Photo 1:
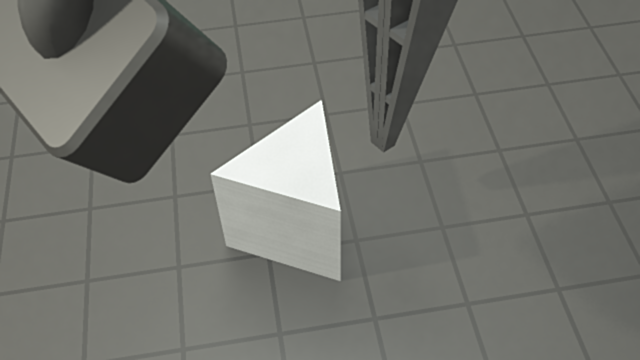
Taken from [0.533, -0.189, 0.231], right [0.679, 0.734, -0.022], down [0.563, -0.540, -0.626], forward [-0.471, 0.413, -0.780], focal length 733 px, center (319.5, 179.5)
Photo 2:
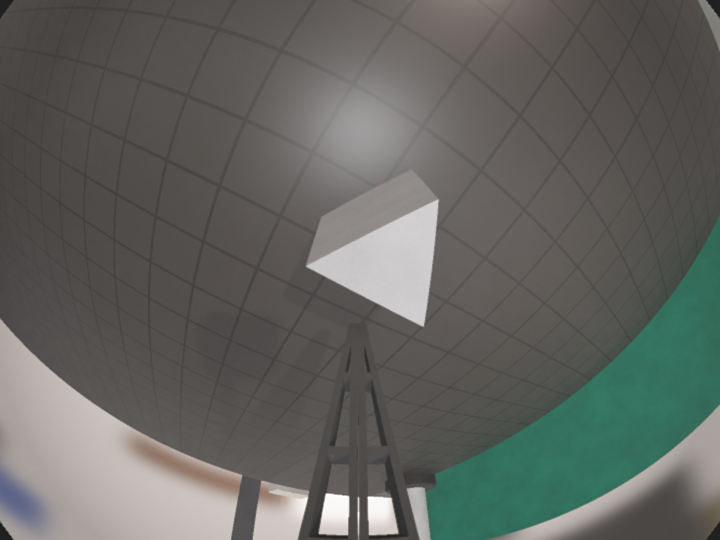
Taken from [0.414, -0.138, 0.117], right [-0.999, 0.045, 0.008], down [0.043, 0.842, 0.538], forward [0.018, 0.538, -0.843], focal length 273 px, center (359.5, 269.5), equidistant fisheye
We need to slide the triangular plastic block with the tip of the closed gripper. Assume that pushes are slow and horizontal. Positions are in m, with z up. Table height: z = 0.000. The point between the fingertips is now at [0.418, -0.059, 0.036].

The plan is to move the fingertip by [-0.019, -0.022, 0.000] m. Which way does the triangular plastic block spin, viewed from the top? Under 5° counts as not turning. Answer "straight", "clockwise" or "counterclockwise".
counterclockwise

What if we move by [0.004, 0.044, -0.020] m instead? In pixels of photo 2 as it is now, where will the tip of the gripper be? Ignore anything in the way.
[354, 356]
